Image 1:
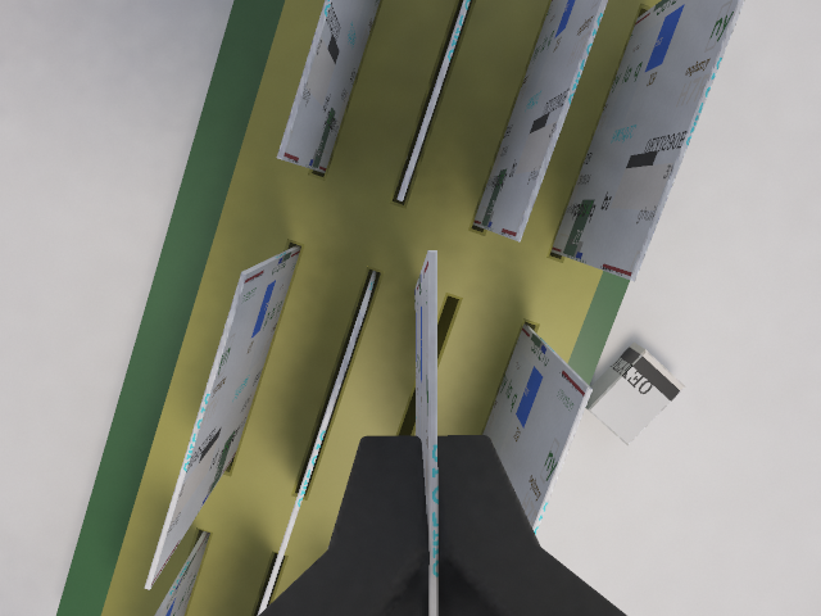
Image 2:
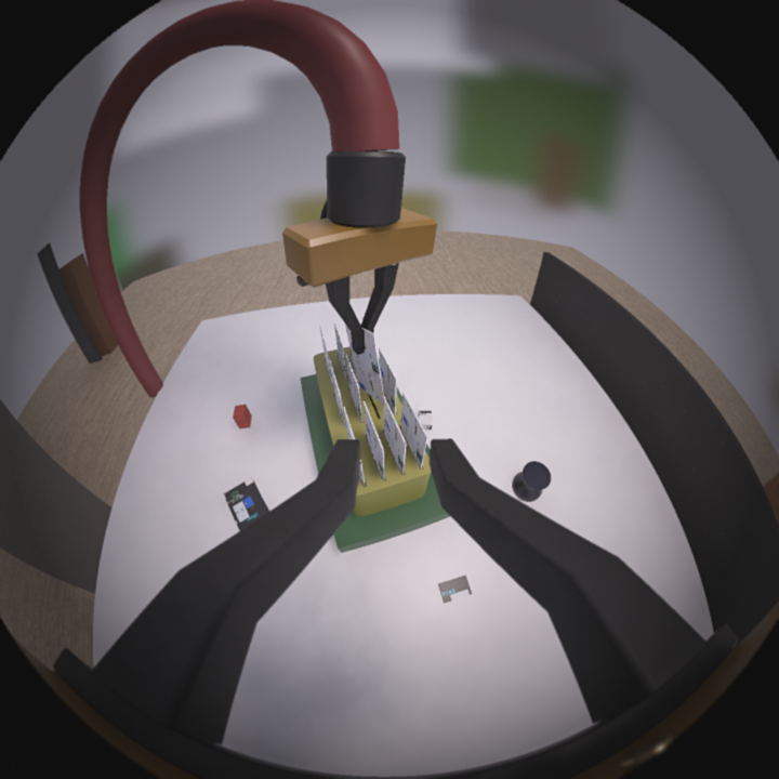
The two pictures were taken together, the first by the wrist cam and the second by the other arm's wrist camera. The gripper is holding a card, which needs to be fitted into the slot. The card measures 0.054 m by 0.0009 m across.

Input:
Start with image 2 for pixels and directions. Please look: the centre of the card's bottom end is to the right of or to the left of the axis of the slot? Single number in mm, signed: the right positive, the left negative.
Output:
-0.6
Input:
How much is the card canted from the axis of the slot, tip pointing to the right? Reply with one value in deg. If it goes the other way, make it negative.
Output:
6
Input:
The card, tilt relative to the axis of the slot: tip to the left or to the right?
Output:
Right
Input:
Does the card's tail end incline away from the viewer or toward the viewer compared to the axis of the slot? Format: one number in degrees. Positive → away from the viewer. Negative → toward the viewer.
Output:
8
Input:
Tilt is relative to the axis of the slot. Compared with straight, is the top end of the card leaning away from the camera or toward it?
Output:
Away
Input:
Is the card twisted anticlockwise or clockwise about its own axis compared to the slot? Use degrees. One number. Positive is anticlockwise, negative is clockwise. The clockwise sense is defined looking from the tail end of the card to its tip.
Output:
19
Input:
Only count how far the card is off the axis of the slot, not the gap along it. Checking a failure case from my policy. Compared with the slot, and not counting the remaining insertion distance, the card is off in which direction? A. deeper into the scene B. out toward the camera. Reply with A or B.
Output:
A
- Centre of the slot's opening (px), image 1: x=413, y=411
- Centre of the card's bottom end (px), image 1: x=417, y=409
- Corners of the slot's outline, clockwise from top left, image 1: x=447, y=295, x=459, y=299, x=380, y=521, x=369, y=517
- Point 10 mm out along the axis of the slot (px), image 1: x=414, y=425
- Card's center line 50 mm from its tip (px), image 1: x=423, y=451
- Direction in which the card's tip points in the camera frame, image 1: [-0.01, 0.02, 1.00]
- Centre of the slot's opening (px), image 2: x=371, y=400
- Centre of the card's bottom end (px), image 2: x=371, y=395
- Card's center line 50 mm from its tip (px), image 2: x=363, y=357
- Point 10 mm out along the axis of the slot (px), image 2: x=371, y=394
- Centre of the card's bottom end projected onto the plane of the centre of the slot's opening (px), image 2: x=371, y=399
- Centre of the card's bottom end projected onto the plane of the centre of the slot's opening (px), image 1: x=416, y=401
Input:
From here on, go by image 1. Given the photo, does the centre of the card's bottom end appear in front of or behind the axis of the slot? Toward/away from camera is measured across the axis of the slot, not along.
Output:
In front
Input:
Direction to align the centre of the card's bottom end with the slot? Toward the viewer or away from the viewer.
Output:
Away
